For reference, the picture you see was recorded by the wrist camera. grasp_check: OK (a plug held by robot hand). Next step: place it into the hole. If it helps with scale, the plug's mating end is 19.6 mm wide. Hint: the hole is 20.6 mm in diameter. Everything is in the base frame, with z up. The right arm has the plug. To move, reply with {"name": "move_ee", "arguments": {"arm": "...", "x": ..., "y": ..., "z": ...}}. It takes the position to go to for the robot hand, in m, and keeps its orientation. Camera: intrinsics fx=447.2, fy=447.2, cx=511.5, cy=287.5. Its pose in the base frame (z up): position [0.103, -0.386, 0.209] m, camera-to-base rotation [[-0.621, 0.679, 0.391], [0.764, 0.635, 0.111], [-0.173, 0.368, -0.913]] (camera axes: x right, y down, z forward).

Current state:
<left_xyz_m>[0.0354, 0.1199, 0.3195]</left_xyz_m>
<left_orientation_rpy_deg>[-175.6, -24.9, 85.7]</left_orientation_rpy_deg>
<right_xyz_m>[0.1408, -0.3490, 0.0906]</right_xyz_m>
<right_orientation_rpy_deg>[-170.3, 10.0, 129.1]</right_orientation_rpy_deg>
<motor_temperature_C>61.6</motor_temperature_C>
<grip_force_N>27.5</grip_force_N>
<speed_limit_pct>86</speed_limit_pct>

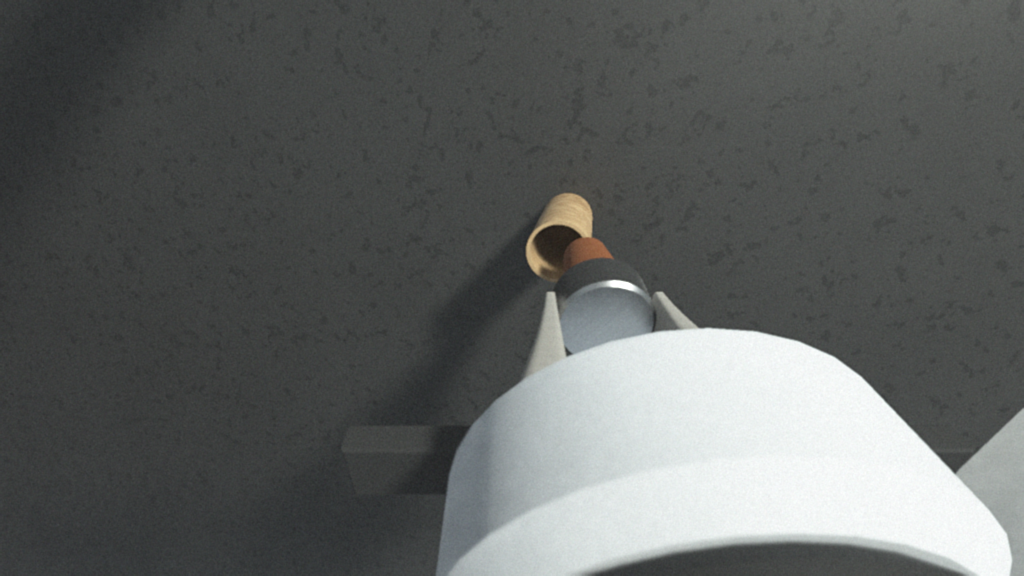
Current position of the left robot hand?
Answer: [0.0354, 0.1199, 0.3195]
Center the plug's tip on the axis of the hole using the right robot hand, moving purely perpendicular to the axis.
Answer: {"name": "move_ee", "arguments": {"arm": "right", "x": 0.1469, "y": -0.3565, "z": 0.0906}}
